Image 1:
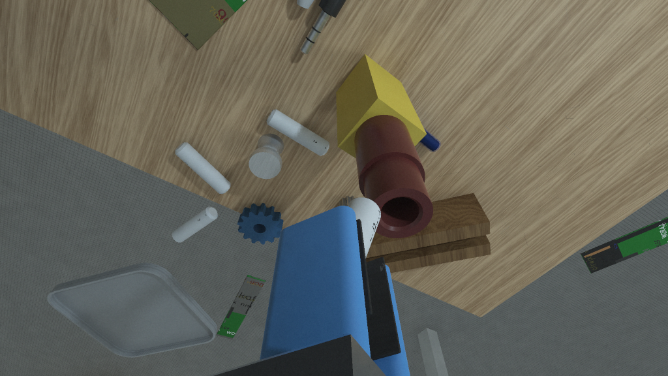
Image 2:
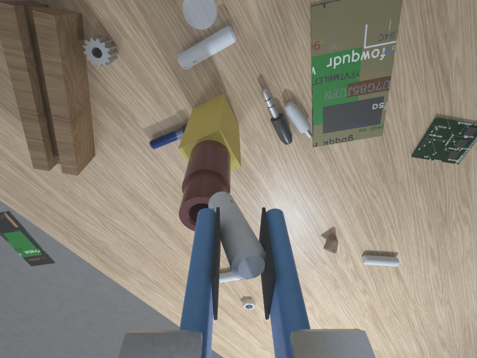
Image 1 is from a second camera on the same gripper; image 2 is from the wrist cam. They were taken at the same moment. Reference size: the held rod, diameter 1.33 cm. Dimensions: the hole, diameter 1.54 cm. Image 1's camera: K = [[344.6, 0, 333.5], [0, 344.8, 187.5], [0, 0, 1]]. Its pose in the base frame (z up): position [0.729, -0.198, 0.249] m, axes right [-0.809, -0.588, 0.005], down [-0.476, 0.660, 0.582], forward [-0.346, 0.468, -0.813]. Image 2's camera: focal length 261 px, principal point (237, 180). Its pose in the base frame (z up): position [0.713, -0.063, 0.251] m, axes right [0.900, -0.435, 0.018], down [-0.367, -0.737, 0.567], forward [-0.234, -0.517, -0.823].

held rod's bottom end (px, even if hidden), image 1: (364, 210)
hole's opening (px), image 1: (400, 214)
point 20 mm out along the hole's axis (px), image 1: (409, 251)
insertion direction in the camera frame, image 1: [-0.01, -0.58, 0.81]
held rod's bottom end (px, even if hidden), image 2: (220, 202)
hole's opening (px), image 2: (202, 215)
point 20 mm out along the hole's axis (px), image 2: (198, 244)
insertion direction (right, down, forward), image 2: [-0.02, -0.57, 0.82]
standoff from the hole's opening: 1.7 mm
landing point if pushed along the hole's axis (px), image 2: (220, 199)
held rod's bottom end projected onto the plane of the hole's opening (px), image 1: (364, 207)
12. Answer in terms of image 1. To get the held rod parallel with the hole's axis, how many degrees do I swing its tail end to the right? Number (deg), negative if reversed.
16
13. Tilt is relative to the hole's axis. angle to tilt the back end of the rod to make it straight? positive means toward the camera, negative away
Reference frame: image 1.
-11°
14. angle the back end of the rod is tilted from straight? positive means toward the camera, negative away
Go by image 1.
+11°
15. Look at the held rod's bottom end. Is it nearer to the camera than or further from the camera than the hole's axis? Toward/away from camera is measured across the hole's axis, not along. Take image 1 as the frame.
nearer
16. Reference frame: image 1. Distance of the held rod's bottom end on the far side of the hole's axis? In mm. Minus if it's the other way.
-6.8
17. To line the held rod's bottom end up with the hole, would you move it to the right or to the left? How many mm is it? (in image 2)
left, 8.6 mm
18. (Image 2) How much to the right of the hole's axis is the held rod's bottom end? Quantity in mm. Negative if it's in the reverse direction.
8.6
